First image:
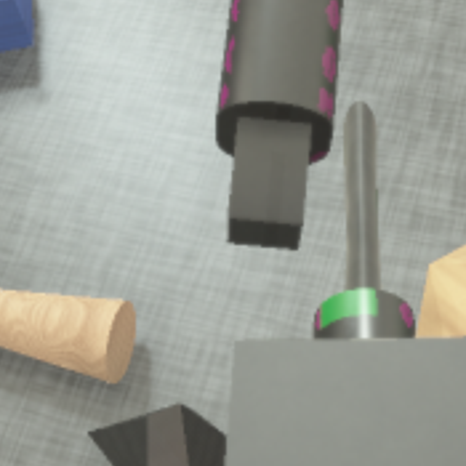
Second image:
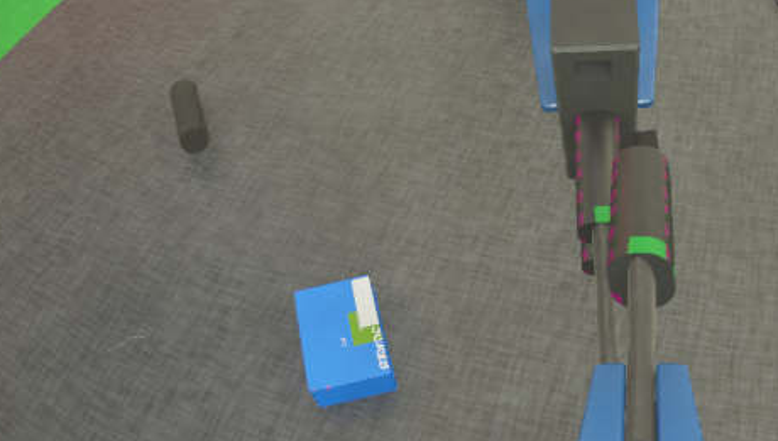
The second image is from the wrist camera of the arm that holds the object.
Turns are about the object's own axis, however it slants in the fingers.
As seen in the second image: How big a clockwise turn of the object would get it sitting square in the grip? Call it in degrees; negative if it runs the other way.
6.8
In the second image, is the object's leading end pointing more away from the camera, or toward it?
Away
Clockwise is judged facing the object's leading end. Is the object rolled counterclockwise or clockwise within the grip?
Clockwise
